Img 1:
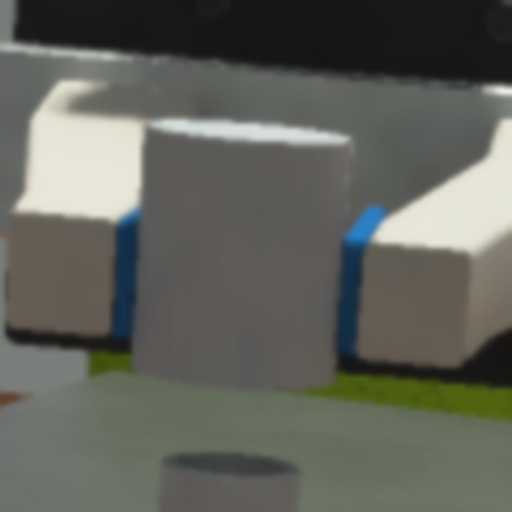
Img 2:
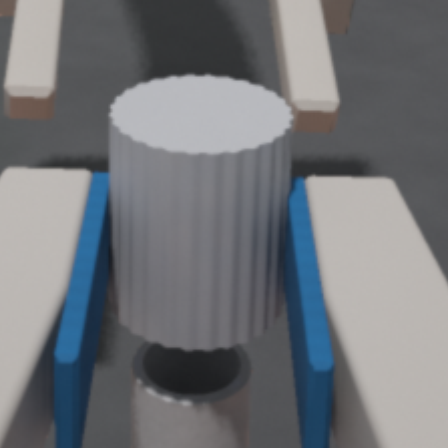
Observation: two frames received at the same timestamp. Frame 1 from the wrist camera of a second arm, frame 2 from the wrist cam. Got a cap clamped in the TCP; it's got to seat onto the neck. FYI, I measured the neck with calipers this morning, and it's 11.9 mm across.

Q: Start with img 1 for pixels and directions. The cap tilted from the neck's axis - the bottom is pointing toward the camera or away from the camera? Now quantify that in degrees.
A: toward, 0.2°
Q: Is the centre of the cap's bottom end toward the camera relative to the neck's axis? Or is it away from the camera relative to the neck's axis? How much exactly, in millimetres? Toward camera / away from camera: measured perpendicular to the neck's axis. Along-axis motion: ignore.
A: 0 mm
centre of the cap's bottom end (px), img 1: [233, 373]
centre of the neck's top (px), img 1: [231, 464]
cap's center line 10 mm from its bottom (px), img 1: [240, 250]
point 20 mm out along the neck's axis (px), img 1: [246, 220]
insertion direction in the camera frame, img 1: [-0.08, 0.93, 0.36]
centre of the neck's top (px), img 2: [191, 362]
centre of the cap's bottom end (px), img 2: [196, 295]
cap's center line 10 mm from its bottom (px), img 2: [198, 203]
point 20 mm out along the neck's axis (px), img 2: [196, 179]
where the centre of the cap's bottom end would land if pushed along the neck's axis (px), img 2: [194, 362]
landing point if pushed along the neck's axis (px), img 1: [227, 463]
